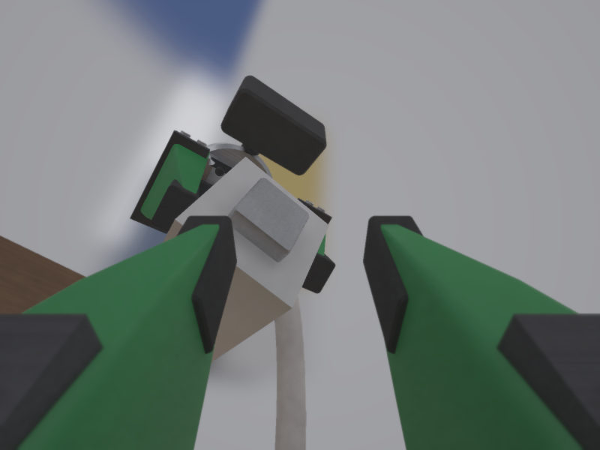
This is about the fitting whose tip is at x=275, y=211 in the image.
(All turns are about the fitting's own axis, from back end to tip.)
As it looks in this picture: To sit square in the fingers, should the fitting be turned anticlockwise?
yes
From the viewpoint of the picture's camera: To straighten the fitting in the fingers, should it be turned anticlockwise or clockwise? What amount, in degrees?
18 deg anticlockwise
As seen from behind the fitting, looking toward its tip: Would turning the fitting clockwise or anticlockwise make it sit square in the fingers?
clockwise
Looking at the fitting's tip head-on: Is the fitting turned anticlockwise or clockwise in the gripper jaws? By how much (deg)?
18 deg clockwise
